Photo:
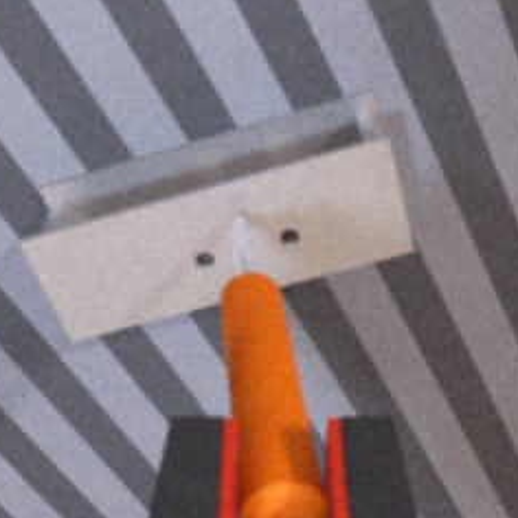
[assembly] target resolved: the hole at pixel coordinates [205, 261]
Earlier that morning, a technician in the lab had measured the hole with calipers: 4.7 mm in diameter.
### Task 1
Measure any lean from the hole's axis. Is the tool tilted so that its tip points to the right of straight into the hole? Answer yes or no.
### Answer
no
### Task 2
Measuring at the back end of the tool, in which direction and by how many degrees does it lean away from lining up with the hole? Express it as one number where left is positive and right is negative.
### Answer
-3°
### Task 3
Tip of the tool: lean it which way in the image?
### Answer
Right
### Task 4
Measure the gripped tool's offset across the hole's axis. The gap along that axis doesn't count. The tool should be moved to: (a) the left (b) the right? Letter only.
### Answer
a
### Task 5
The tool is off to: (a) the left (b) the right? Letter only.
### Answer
b
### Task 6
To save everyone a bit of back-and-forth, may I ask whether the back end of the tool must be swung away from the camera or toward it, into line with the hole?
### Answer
Away
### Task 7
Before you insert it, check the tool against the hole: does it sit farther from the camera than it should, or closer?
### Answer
Closer
